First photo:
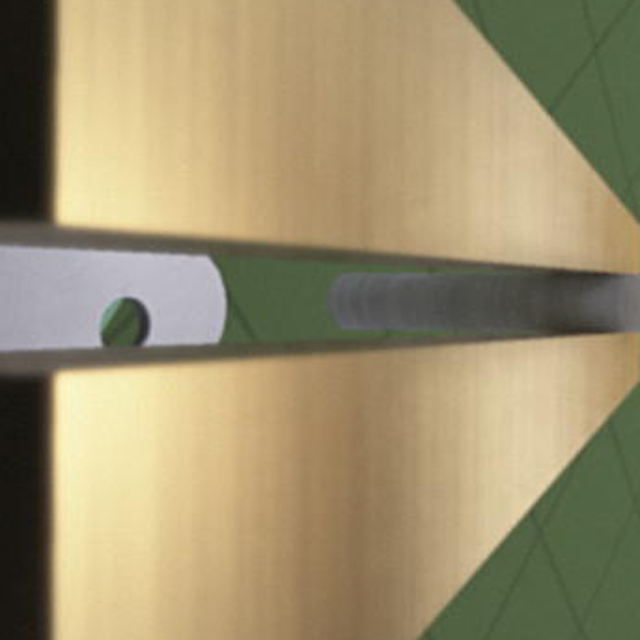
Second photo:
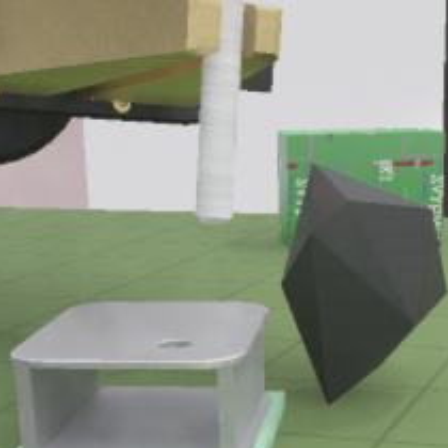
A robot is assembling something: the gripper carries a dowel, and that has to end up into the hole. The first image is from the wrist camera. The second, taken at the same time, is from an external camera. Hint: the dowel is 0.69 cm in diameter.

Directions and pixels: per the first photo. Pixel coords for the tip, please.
(337, 300)

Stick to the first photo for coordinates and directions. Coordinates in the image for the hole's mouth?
(126, 327)

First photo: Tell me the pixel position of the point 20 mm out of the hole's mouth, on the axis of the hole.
(266, 345)

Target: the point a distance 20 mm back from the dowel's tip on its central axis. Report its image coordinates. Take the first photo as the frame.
(484, 302)

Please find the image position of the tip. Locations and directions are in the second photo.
(213, 222)

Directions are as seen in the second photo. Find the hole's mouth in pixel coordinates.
(174, 343)

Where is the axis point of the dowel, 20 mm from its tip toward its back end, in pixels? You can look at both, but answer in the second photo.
(219, 109)

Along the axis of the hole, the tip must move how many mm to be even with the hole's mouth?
24 mm

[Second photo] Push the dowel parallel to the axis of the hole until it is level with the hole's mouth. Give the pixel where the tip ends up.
(217, 347)

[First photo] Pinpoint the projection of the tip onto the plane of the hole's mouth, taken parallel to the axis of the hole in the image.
(177, 282)

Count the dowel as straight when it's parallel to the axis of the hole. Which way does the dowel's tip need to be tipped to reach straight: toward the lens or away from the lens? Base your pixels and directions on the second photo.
Away from the lens, by 2°.

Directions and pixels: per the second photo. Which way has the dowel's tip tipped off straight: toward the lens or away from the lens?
Toward the lens, by 2°.

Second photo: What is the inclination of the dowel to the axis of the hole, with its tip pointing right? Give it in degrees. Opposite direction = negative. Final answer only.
-5

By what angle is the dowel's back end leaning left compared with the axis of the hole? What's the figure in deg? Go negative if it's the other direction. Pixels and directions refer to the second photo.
-5

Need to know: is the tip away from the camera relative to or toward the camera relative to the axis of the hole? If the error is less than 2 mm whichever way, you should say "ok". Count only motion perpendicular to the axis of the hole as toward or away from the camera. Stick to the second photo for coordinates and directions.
toward

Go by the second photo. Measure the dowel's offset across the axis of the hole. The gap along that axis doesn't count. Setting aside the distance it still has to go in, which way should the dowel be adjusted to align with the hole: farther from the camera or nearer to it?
Farther

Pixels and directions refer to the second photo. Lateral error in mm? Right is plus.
8 mm

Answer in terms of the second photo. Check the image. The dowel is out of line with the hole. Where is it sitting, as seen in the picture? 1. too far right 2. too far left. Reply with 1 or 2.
1
